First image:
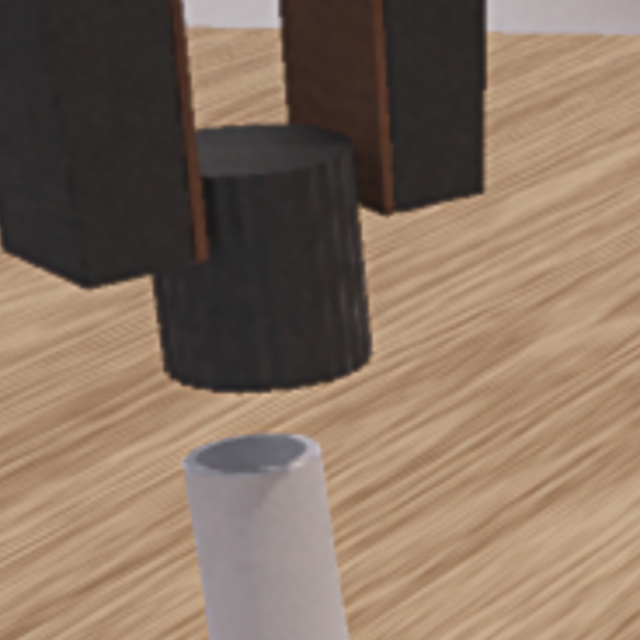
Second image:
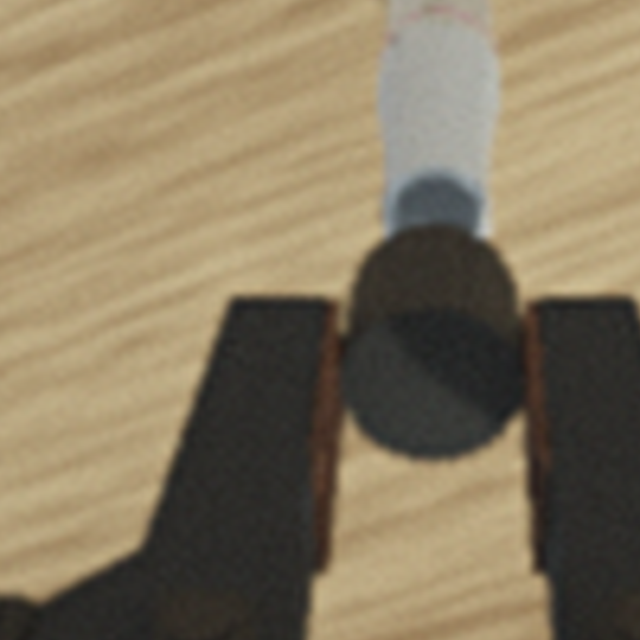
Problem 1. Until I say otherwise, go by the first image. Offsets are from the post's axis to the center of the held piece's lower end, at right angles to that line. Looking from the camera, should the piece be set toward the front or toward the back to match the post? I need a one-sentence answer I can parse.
It should be set toward the back.

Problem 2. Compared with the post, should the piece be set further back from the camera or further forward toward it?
Further back

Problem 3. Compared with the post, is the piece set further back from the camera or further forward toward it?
Further forward

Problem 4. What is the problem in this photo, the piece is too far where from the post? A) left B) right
B

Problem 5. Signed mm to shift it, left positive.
2.4 mm

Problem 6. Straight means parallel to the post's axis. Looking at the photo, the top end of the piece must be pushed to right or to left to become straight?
left

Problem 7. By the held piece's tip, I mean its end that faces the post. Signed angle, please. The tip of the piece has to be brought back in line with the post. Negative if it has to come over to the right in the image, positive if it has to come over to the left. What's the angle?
-2°

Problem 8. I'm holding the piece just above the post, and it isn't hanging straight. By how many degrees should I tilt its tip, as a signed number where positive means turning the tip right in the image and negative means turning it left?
2°

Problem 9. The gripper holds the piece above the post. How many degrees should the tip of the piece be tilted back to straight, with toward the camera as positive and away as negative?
+3°

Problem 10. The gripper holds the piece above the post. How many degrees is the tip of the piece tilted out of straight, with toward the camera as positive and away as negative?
-3°

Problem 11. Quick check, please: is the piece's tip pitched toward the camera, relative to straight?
No
